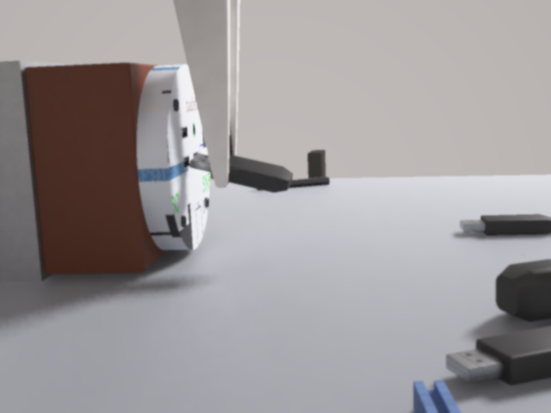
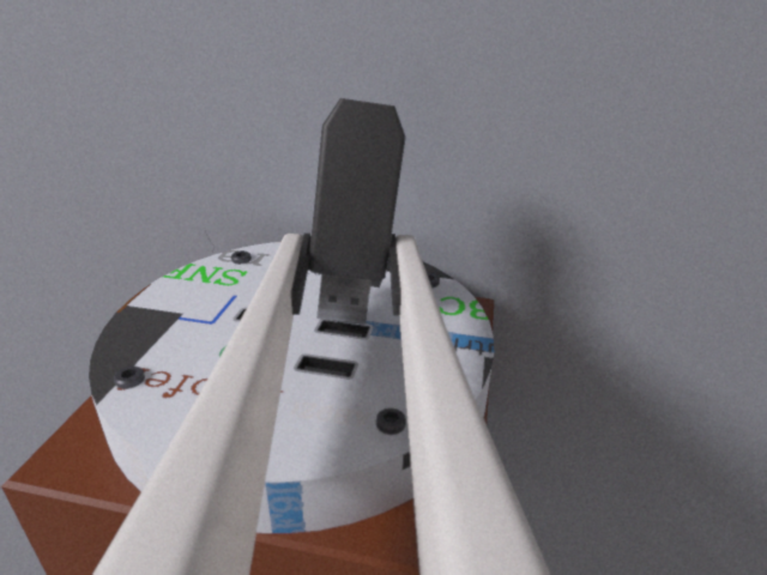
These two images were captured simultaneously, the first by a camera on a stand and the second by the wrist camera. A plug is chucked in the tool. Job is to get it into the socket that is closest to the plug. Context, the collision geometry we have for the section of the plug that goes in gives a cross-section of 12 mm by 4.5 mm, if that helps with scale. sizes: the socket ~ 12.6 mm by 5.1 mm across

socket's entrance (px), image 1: (186, 161)
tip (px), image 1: (193, 160)
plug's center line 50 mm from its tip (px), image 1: (288, 181)
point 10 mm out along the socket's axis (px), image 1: (206, 161)
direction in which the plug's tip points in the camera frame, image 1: [-0.97, -0.22, 0.13]
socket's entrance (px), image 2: (343, 328)
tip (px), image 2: (341, 318)
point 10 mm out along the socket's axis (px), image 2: (343, 294)
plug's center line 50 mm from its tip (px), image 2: (367, 105)
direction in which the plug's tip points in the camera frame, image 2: [-0.14, 0.94, 0.31]
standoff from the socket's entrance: 4 mm
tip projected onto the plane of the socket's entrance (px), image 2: (341, 330)
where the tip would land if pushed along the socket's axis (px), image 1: (186, 160)
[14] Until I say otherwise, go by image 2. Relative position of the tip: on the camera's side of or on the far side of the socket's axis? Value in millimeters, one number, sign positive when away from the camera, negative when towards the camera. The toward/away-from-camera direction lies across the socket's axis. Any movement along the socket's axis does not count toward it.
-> -1
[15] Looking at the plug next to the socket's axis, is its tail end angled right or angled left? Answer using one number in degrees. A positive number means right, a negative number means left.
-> +8
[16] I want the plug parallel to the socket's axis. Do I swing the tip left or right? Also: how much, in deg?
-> right, 8°
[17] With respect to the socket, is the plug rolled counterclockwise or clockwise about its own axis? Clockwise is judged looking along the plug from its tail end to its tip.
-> counterclockwise
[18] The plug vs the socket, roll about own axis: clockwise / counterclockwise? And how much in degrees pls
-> counterclockwise, 13°
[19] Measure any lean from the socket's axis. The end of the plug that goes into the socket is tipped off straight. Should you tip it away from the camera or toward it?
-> away
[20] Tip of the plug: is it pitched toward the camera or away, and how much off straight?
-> Toward, 12°
